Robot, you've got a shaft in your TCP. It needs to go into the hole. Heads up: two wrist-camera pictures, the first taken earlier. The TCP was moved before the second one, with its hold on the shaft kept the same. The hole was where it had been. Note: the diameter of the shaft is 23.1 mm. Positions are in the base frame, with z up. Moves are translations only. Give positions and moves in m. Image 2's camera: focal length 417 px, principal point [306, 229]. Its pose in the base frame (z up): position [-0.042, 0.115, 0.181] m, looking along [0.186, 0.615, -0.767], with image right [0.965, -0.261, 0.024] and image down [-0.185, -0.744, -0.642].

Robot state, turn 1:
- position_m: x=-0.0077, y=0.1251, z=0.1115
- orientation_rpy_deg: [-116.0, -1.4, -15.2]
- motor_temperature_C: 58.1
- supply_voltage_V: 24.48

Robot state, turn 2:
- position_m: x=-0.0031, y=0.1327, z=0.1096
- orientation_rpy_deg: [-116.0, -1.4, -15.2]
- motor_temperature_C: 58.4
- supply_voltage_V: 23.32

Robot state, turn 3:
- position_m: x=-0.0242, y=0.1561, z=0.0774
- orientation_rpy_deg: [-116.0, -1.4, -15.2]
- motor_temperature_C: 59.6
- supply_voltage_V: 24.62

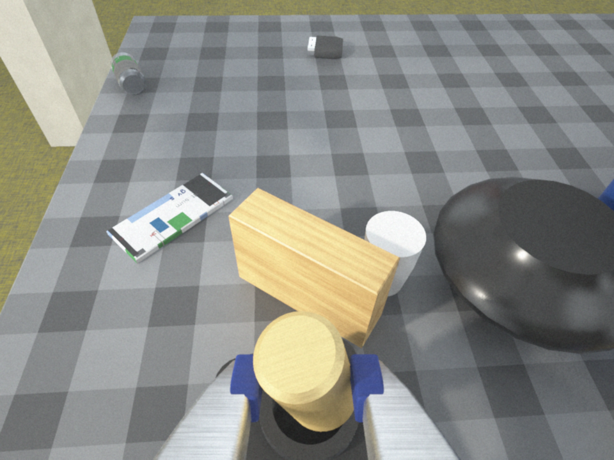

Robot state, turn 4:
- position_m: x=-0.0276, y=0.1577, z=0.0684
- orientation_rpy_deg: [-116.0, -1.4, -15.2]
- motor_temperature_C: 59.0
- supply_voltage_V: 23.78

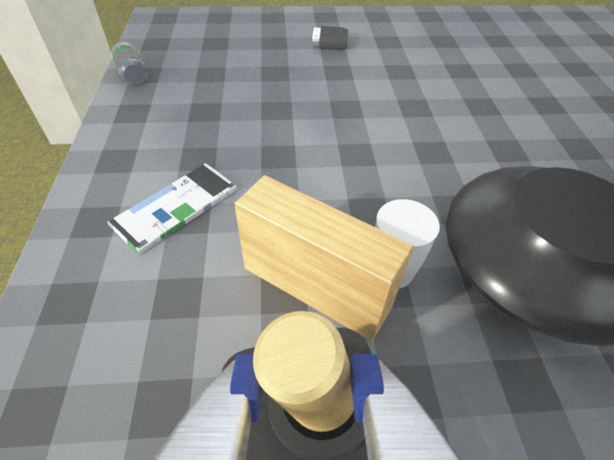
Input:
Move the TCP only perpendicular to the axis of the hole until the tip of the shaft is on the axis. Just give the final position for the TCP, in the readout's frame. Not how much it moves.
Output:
x=-0.0276, y=0.1586, z=0.0684
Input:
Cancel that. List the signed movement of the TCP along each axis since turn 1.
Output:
x=-0.0199, y=0.0326, z=-0.0431
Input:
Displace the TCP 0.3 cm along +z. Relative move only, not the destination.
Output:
x=0.0000, y=0.0000, z=0.0030
